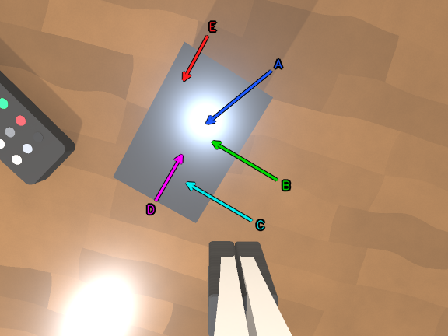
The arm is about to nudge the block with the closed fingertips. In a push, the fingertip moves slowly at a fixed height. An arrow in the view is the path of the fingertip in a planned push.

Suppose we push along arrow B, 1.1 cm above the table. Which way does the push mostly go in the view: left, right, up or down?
left

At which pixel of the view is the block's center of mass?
(193, 134)

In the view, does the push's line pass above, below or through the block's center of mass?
Through it

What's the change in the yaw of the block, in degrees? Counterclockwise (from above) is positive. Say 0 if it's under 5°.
0
